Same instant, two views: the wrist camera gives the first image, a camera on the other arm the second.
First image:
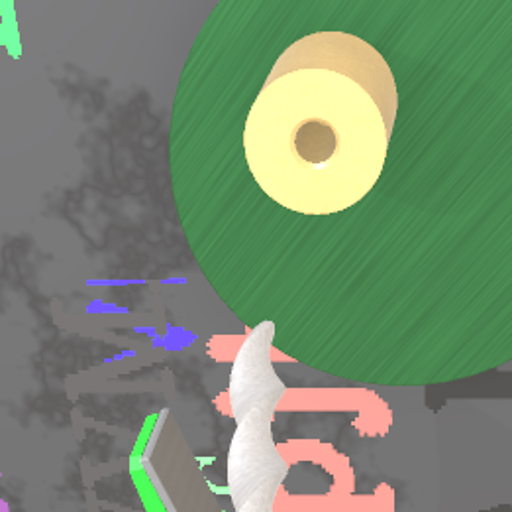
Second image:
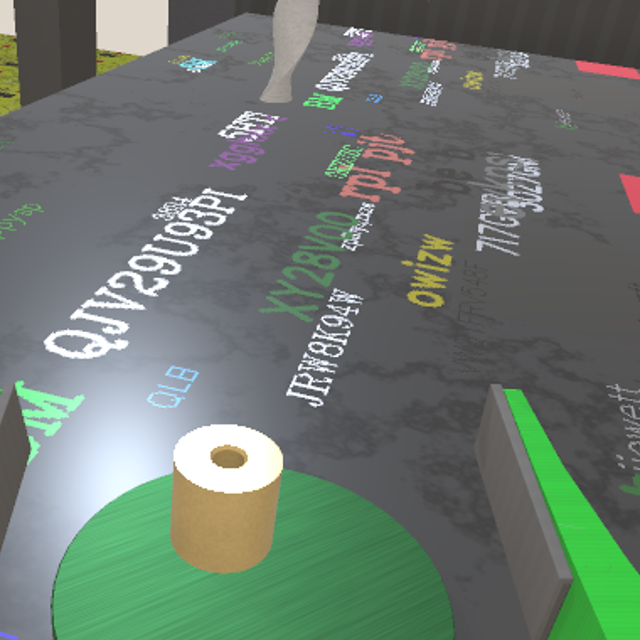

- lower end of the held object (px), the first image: (257, 342)
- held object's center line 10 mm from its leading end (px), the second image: (293, 23)
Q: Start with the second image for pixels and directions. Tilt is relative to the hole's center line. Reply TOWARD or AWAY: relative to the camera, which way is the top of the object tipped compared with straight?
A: TOWARD
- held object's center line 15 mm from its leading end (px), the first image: (257, 418)
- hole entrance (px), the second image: (228, 456)
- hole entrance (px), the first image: (314, 143)
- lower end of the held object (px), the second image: (275, 99)
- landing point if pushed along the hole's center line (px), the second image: (238, 460)
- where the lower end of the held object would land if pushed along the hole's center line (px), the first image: (328, 146)
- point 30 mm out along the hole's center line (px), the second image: (242, 311)
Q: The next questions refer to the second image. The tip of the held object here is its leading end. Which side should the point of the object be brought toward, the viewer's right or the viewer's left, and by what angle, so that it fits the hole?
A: The viewer's right, 7.5°
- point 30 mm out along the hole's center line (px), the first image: (284, 221)
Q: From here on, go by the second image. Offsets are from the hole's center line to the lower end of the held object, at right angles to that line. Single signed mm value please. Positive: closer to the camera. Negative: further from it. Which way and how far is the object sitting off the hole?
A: 0.8
